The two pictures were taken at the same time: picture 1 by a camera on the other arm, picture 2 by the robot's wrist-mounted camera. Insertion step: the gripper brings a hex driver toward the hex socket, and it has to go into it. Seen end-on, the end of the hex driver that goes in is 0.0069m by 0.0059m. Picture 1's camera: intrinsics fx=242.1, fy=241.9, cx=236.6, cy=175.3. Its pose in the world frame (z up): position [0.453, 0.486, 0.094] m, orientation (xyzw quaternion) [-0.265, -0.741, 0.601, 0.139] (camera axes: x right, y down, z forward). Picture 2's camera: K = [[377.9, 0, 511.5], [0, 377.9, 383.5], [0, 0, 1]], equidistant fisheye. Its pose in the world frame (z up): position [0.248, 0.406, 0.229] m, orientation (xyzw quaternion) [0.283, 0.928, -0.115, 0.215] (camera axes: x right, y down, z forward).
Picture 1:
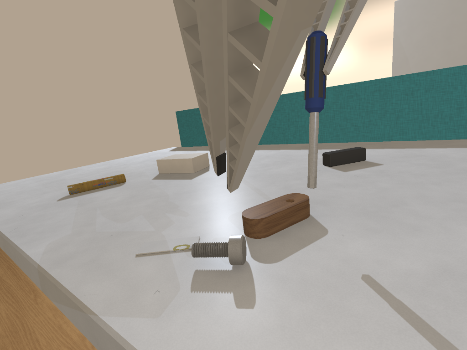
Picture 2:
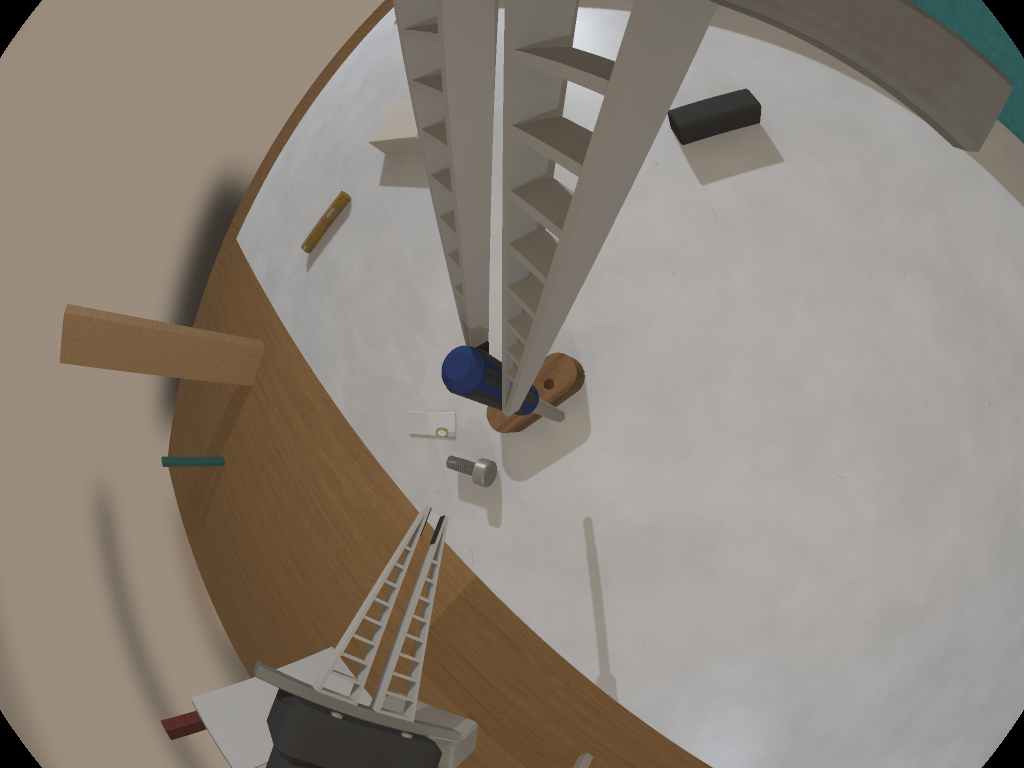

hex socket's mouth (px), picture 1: (290, 200)
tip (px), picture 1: (311, 187)
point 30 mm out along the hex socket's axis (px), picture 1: (288, 167)
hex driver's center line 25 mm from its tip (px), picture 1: (312, 156)
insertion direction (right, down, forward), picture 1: [0.11, 0.96, 0.24]
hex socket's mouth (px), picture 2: (548, 384)
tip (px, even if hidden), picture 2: (559, 416)
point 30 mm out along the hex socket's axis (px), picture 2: (527, 379)
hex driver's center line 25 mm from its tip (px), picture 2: (547, 410)
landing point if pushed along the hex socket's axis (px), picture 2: (569, 416)
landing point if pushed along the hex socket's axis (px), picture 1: (312, 207)

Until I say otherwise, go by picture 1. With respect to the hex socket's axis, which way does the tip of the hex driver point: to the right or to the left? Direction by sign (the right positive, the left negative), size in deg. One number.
-4

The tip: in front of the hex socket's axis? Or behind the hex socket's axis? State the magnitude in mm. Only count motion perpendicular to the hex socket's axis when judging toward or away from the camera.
in front, 15.8 mm

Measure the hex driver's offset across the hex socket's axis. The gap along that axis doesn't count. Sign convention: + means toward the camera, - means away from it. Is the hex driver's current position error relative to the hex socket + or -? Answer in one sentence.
The error is +.

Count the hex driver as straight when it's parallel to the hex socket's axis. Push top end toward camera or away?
toward

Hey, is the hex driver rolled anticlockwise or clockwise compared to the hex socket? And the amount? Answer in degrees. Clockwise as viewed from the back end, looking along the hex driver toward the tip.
anticlockwise, 8°

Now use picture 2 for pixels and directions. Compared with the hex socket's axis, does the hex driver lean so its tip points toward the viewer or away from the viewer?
away

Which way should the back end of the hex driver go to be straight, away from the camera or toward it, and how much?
Away from the camera, 5 degrees.
